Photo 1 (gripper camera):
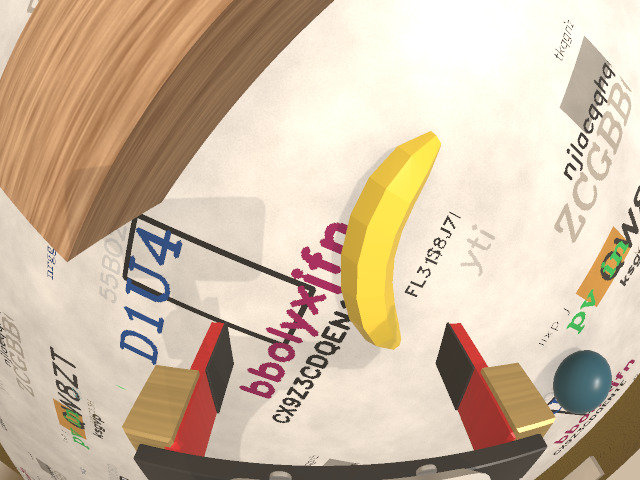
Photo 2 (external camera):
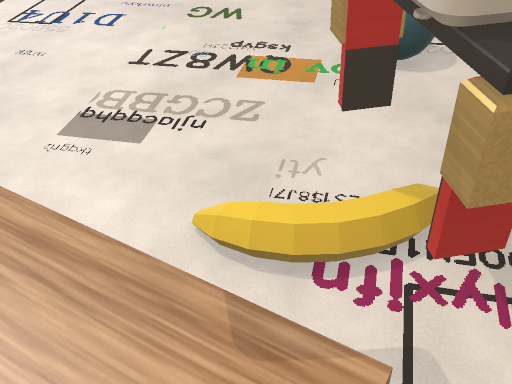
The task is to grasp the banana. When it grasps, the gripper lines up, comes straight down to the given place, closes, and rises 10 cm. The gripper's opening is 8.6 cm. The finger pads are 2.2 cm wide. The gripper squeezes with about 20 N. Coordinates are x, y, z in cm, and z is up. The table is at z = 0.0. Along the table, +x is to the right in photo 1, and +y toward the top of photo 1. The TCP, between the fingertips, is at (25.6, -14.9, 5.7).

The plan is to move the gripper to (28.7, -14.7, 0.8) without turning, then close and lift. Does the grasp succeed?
Yes.
